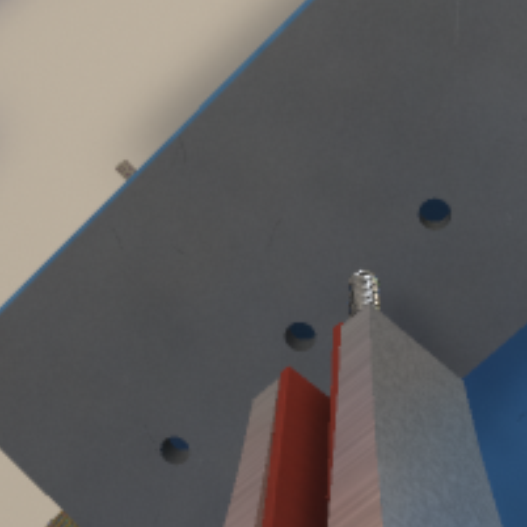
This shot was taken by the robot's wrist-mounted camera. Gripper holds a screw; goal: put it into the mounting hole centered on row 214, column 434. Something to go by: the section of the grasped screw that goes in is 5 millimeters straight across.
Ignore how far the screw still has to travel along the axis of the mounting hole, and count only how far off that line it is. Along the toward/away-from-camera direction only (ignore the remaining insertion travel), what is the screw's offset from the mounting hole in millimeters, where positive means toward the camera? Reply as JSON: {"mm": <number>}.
{"mm": -9}

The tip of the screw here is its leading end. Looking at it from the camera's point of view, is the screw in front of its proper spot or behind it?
behind

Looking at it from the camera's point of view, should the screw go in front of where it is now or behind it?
front

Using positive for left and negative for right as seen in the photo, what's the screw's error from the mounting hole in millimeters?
+11 mm

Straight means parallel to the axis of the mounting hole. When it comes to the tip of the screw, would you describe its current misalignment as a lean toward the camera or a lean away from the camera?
Toward
